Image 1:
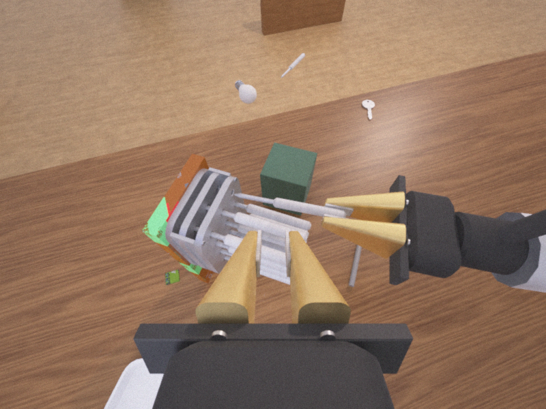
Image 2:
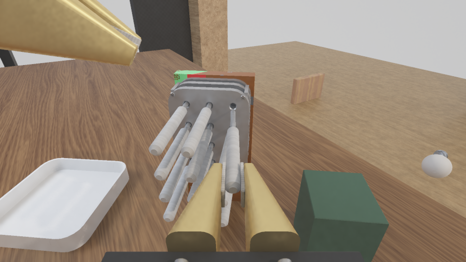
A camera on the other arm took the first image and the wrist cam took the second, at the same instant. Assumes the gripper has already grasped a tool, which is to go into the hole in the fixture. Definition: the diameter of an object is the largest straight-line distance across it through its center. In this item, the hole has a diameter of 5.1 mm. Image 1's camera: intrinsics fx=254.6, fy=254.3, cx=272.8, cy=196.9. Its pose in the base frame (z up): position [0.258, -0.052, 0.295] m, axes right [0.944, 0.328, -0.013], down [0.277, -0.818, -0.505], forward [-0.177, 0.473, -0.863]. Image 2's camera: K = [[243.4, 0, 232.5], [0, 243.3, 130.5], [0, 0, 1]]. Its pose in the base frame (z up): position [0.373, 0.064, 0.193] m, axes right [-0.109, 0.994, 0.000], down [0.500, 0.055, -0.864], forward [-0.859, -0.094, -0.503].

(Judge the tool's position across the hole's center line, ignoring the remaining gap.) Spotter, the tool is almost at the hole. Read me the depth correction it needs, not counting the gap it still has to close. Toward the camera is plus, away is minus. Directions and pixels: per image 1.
+2 mm

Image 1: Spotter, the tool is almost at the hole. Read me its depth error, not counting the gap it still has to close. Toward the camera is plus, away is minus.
-2 mm

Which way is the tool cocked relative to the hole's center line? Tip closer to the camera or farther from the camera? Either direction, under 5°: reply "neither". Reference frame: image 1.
neither

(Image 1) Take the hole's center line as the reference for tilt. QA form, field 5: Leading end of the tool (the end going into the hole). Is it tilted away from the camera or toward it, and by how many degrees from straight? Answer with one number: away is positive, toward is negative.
-3°

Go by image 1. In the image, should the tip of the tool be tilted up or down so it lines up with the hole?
up

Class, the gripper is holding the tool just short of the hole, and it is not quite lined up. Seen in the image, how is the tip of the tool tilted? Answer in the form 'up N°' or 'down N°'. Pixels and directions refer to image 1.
down 6°
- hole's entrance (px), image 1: [232, 192]
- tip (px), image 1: [233, 194]
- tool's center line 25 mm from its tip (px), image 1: [261, 199]
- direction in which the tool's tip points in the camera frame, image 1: [-0.97, -0.19, 0.12]
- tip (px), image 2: [233, 109]
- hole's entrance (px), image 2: [232, 106]
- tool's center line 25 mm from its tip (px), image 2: [233, 123]
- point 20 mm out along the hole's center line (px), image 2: [230, 117]
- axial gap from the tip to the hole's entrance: 0 mm
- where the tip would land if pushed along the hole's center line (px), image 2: [233, 109]
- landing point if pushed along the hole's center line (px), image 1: [233, 194]
